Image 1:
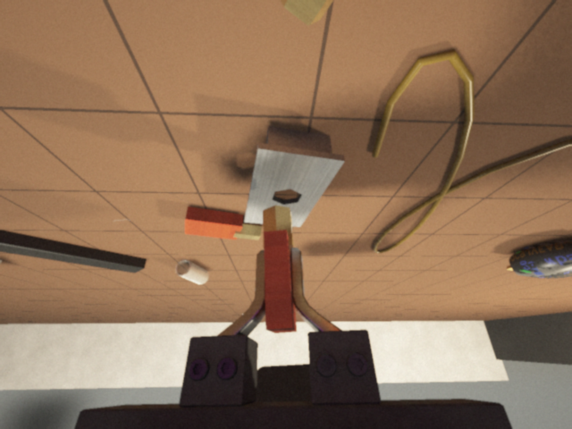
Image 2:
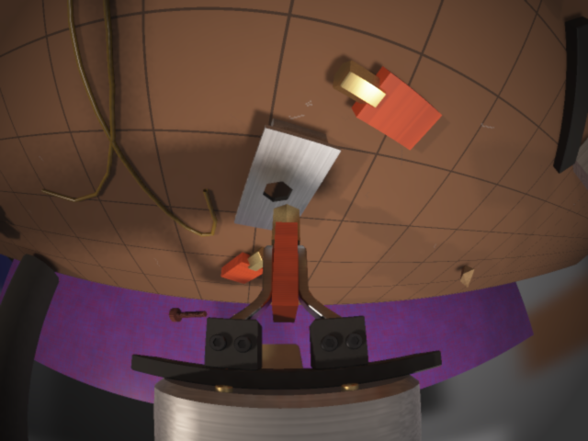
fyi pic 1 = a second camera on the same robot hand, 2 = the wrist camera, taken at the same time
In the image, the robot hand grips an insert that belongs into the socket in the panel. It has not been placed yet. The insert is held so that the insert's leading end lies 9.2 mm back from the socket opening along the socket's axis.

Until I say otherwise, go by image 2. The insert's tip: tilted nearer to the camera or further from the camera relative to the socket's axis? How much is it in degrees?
1 deg nearer
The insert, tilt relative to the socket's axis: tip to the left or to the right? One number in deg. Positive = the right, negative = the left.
3
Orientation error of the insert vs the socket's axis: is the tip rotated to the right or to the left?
right
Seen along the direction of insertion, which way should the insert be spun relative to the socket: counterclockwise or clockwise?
It should be spun clockwise.
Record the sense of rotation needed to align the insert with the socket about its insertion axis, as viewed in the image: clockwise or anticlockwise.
clockwise
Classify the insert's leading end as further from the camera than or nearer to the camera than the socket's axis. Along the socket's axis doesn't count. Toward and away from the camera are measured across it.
further
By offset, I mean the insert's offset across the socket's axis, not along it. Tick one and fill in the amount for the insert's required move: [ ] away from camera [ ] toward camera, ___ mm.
Toward camera, 3.9 mm
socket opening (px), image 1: (286, 197)
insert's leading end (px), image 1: (277, 212)
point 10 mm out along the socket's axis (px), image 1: (287, 217)
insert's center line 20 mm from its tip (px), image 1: (279, 258)
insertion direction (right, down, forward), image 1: [-0.01, -0.89, 0.45]
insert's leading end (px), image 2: (286, 213)
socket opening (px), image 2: (277, 192)
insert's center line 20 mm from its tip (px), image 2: (285, 252)
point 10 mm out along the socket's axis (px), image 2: (277, 208)
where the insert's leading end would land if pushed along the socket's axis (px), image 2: (285, 197)
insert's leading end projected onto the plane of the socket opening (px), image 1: (277, 193)
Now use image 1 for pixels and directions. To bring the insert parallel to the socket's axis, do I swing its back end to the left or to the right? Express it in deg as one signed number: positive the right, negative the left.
-3
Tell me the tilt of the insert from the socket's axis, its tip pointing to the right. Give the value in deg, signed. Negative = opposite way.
-3
